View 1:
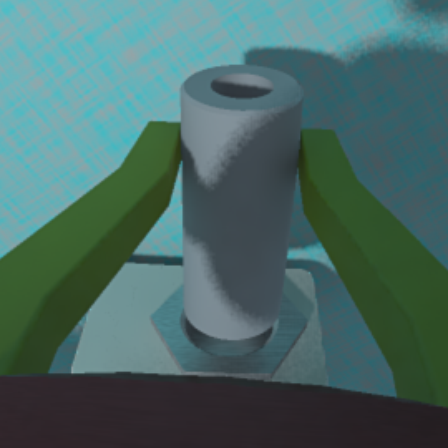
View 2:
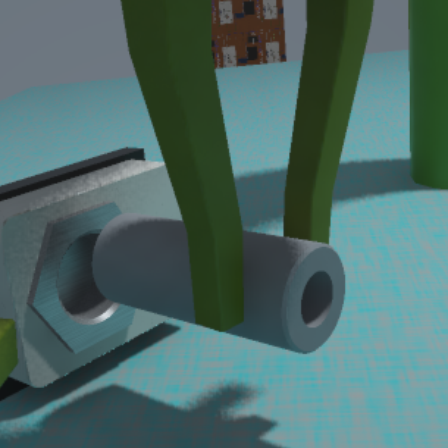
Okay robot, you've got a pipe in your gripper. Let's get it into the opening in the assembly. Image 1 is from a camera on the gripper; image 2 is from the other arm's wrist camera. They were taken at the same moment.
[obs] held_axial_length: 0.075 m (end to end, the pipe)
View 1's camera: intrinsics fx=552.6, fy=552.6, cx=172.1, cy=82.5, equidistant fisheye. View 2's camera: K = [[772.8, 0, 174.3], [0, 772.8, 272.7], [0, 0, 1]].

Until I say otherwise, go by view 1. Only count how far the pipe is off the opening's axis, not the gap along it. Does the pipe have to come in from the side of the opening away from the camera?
No
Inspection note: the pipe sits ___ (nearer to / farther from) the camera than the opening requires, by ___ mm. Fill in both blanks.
Nearer to, 10 mm
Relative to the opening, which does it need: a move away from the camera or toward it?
away
